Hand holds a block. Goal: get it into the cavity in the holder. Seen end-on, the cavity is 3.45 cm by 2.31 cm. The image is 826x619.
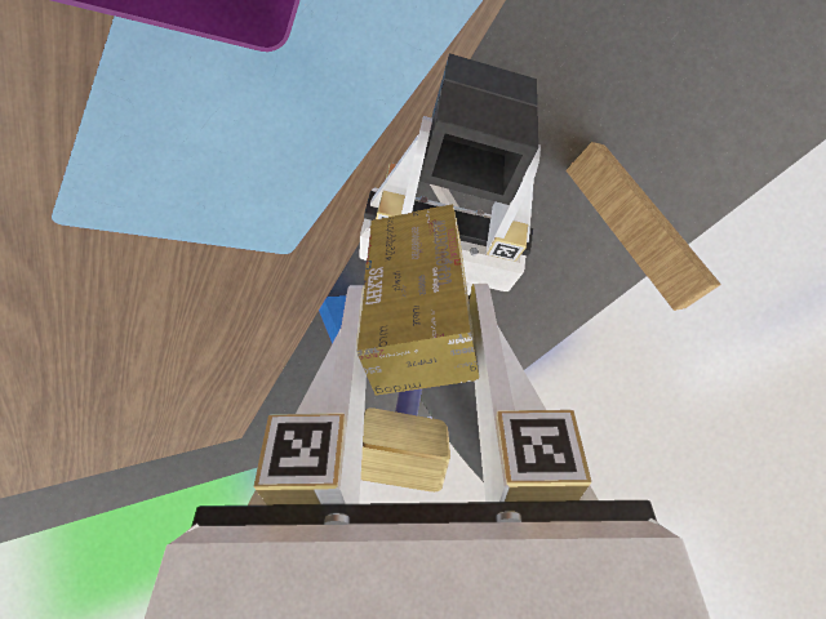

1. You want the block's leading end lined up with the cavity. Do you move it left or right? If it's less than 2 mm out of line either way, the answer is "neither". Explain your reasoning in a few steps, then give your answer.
Tip at (417, 234), cavity at (475, 165)
Gap along the axis ≈ 49.7 mm
Pushed straight in, it lands at (432, 154)
Its miss has a component of 44.4 px left
Scale that way ≈ 2.28 px/mm
Offset = 44.4 / 2.28 = 19.5 mm
=> Right
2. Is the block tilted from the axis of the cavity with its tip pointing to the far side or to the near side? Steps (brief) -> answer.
Tip at (417, 234)
50 mm back along its center line: (419, 324)
If it were straight, that would be at (396, 345)
The difference has a component of 19.6 px to the near side
At about 1.77 px/mm, that's 19.6 / 1.77 = 11.1 mm
Its rear end leans asin(11.1 / 50) = 13° that way, so its tip points to the far side
=> Far side
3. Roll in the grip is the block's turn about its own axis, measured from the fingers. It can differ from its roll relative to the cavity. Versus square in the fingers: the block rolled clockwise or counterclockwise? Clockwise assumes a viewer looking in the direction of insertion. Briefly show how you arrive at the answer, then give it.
Across its tip, its midline runs from (378, 241) to (457, 226)
Square in the fingers, that would run from (376, 235) to (457, 233)
So it's rolled about 12° counterclockwise
=> Counterclockwise
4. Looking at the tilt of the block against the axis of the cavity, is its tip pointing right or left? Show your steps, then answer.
Tip at (417, 234)
50 mm back along its center line: (419, 324)
If it were straight, that would be at (396, 345)
The difference has a component of 20.5 px right
At about 3.26 px/mm, that's 20.5 / 3.26 = 6.3 mm
Its rear end leans asin(6.3 / 50) = 7° that way, so its tip points left
=> Left
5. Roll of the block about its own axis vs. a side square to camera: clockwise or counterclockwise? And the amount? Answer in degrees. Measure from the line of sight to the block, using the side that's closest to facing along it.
Counterclockwise, 12°
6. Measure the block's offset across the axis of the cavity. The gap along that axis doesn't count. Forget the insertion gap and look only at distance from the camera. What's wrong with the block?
Too close to the camera.
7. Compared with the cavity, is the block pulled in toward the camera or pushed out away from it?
Pulled in
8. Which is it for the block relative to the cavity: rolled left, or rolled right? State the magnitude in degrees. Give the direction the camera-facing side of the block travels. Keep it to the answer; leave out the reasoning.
Left, 26°
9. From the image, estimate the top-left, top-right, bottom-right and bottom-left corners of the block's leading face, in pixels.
(371, 220), (453, 203), (461, 247), (384, 261)
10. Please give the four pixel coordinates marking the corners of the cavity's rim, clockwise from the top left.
(444, 133), (522, 154), (503, 195), (431, 176)
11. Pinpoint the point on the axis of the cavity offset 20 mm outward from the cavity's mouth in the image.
(472, 195)
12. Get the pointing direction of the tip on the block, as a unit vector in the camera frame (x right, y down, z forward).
[0.00, -0.66, 0.75]
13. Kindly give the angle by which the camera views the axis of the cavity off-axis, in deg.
37°
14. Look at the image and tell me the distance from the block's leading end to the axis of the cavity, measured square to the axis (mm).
19.8 mm
